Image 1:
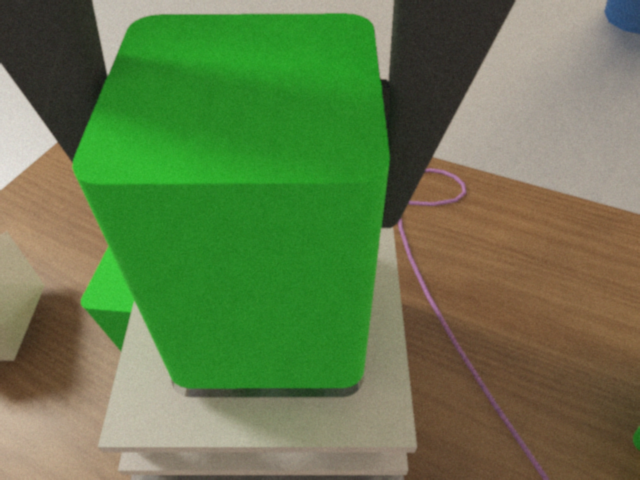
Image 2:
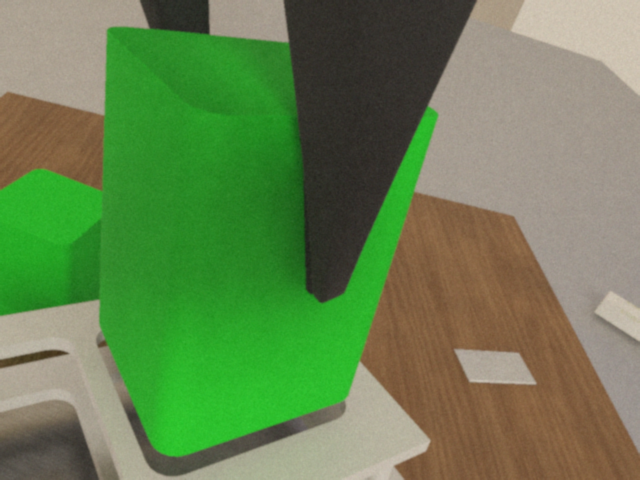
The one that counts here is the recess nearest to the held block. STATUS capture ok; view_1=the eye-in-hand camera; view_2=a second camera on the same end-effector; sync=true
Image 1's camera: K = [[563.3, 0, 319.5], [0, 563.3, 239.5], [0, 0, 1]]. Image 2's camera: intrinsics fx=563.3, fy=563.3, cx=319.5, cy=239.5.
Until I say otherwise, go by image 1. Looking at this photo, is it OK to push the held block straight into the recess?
Yes. It's lined up and straight, so guide it straight in.
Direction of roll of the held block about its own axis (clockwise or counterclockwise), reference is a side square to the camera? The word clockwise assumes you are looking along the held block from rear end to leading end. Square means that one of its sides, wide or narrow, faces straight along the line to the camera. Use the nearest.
Clockwise
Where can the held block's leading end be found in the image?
(271, 303)
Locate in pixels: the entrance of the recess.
(271, 313)
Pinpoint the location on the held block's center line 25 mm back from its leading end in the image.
(262, 237)
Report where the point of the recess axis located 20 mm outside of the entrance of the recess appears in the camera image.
(265, 264)
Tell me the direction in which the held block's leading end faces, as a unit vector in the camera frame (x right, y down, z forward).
[0.01, 0.64, 0.77]
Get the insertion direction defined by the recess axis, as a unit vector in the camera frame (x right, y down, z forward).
[0.00, 0.64, 0.77]
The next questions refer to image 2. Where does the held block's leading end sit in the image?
(223, 353)
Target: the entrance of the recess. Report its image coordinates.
(220, 370)
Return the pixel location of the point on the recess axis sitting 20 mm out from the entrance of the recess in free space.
(231, 297)
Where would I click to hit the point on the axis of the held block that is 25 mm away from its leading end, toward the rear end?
(239, 258)
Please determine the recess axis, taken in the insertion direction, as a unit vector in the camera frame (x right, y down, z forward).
[-0.20, 0.86, 0.47]
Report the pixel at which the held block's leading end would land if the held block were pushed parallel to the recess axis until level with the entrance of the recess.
(220, 369)
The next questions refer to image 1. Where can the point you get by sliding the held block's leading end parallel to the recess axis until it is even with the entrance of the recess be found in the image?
(272, 313)
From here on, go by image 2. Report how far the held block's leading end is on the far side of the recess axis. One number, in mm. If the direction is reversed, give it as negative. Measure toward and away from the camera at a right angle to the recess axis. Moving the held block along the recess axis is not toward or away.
0
